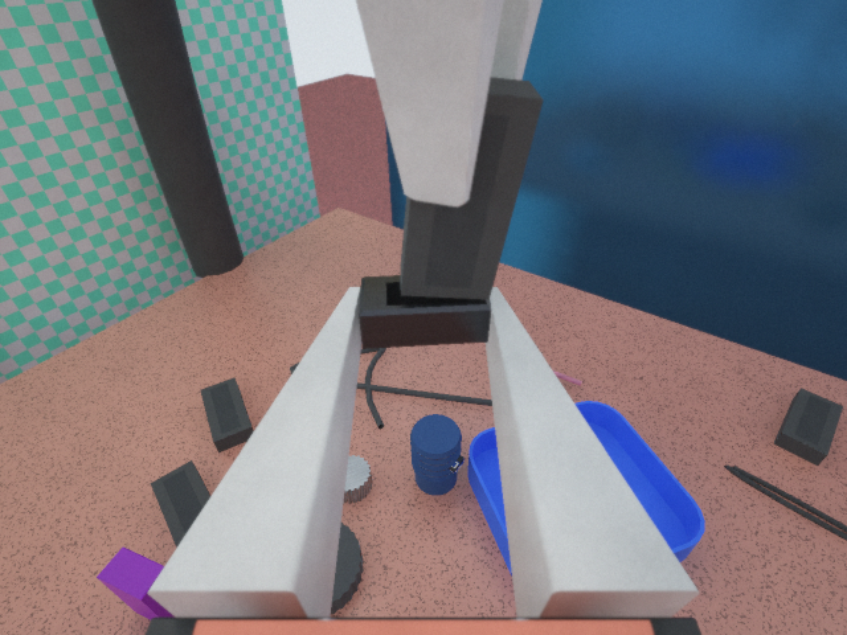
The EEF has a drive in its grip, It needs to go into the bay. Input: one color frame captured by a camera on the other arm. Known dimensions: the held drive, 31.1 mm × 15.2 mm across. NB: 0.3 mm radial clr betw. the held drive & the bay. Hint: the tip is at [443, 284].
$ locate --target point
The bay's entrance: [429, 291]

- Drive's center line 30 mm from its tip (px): [456, 210]
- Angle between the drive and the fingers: 9.6°
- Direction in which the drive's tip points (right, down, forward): [-0.11, 0.73, 0.67]
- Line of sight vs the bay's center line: 57.6°
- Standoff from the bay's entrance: 3.8 mm
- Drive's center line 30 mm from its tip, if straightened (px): [445, 204]
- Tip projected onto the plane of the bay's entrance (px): [443, 293]

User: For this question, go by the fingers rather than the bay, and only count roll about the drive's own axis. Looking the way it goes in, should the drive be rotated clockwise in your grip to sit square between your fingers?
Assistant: Yes

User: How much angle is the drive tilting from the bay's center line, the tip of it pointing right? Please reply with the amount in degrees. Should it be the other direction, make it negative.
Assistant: -6.9

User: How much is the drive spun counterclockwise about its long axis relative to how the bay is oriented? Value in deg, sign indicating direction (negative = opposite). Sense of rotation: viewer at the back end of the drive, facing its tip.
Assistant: -0.8

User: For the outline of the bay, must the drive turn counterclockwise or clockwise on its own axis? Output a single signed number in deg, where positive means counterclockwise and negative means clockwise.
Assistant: 0.8

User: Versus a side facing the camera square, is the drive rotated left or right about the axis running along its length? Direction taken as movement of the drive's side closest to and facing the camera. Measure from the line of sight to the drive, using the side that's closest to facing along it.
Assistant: Right

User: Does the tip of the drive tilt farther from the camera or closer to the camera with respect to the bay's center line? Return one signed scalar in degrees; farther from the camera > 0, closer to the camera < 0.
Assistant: 6.8

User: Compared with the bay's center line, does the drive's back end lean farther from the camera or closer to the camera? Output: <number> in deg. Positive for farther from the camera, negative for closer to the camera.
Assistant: -6.8

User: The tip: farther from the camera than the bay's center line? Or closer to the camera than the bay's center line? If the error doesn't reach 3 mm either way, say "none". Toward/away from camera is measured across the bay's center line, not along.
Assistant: none
